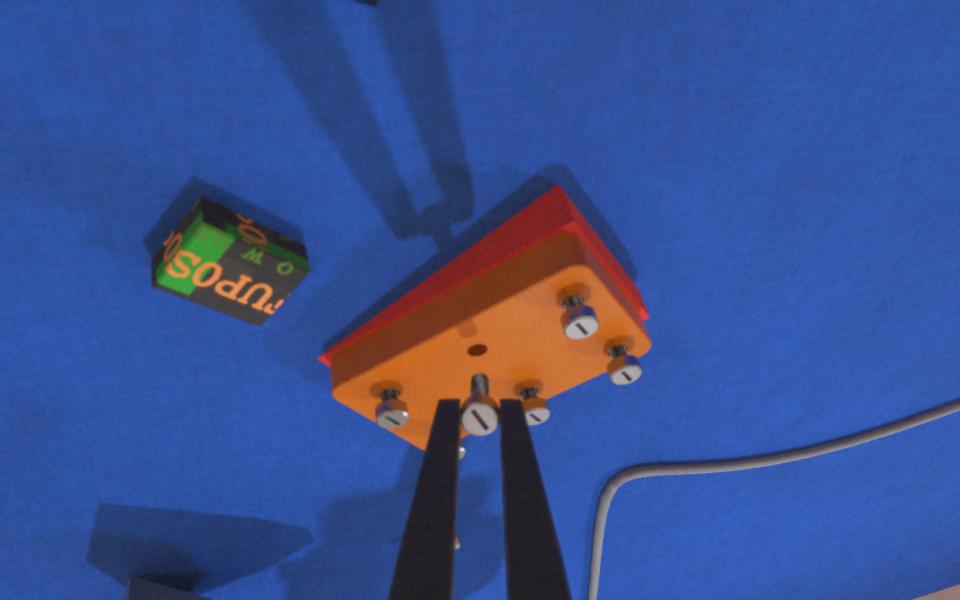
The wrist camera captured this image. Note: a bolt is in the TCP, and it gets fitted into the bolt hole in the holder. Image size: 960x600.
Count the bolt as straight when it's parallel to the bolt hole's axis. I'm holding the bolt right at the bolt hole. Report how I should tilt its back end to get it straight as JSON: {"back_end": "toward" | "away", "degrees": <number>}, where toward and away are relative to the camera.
{"back_end": "away", "degrees": 30}
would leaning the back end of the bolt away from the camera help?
yes
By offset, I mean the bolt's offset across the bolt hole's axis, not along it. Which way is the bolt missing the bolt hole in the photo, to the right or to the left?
It's missing it to the left.
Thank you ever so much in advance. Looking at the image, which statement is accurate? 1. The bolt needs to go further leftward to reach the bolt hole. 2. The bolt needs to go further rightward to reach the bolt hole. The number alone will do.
2
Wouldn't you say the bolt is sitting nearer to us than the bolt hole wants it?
Yes
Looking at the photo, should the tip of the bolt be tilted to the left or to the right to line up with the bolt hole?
To the left.
